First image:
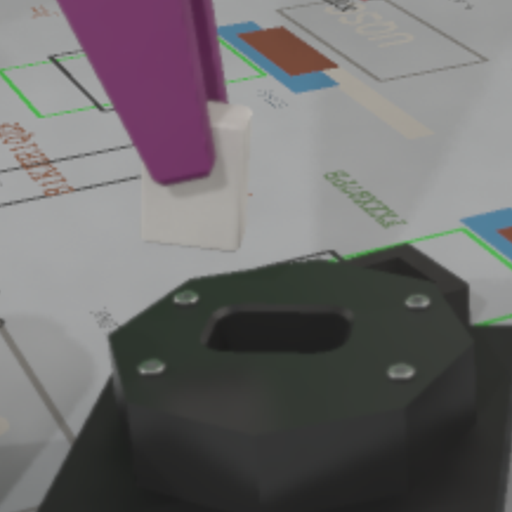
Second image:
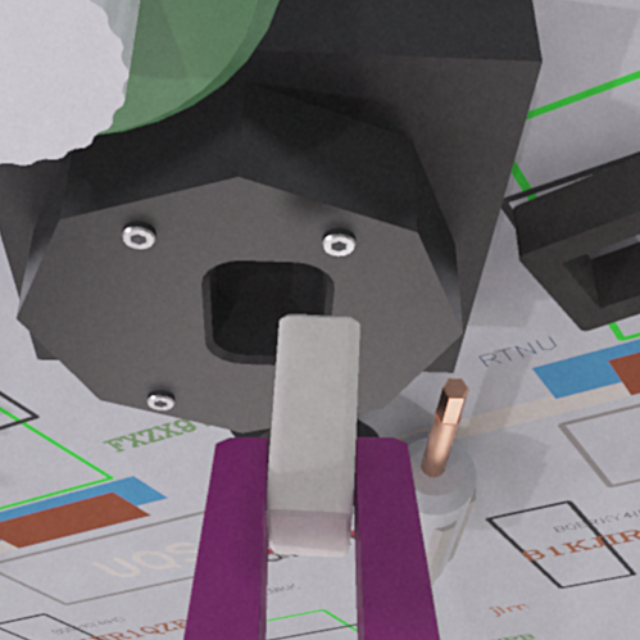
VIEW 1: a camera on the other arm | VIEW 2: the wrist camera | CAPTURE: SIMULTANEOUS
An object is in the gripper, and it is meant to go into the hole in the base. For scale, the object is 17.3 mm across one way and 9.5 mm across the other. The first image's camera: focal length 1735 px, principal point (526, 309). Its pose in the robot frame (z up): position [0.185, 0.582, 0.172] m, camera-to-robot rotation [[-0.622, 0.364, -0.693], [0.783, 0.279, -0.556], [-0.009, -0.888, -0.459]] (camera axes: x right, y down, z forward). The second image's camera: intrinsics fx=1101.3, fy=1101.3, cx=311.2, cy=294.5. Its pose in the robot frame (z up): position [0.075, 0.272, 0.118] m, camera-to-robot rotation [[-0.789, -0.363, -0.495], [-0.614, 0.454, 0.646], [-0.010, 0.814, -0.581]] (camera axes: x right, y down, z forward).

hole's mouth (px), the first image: (278, 327)
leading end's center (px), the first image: (193, 235)
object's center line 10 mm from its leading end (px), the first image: (195, 185)
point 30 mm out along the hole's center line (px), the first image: (265, 170)
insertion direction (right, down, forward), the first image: [0.01, 0.89, 0.46]
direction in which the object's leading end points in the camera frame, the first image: [-0.13, 0.86, 0.50]
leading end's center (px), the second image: (320, 345)
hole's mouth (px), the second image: (267, 316)
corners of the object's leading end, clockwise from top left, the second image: (284, 314), (355, 317), (351, 373), (287, 370)
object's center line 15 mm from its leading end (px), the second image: (313, 460)
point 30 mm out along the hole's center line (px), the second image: (259, 511)
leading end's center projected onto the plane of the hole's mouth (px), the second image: (320, 252)
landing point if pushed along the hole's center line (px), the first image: (201, 308)
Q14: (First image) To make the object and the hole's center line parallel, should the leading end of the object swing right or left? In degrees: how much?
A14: 7° right
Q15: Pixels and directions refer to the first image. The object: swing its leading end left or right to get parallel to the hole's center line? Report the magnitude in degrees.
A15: 7° right
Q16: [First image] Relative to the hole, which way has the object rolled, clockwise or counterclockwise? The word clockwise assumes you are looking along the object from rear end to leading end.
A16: counterclockwise
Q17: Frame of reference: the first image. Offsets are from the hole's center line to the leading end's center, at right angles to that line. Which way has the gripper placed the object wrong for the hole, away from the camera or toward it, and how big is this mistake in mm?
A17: Away from the camera, 10.3 mm.
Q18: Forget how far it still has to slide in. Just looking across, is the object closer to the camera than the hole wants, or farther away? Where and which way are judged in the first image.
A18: farther away
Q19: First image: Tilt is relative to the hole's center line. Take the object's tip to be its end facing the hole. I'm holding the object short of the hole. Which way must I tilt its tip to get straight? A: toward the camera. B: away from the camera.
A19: A
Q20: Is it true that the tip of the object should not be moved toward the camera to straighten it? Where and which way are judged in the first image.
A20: No
